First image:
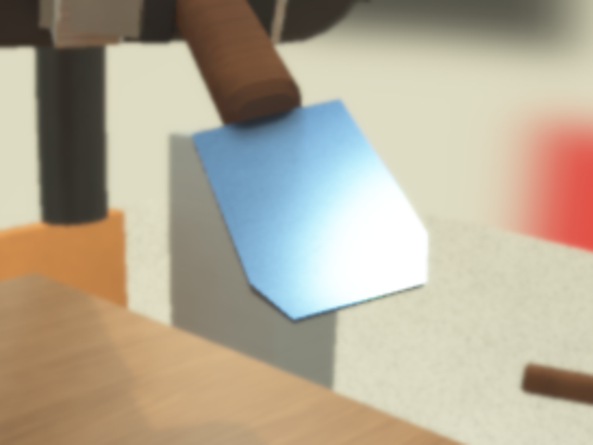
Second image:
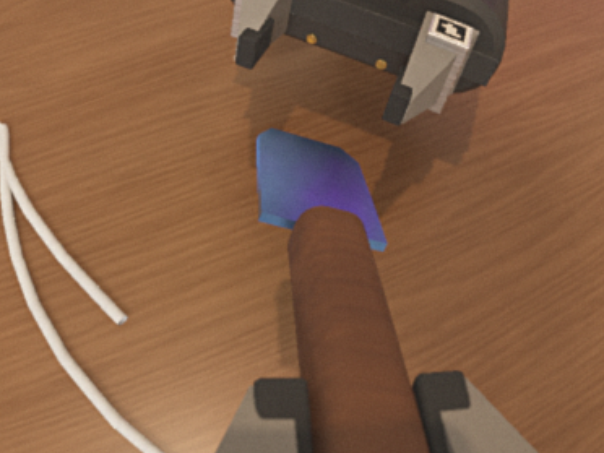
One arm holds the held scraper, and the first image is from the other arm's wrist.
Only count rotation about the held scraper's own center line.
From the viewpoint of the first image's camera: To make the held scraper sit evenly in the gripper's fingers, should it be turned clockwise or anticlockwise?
Clockwise
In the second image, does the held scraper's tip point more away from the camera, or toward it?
Away
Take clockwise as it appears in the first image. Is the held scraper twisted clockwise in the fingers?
No
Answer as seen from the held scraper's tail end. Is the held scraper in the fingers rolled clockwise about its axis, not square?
Yes
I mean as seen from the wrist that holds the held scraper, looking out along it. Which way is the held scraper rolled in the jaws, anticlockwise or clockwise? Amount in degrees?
16° clockwise
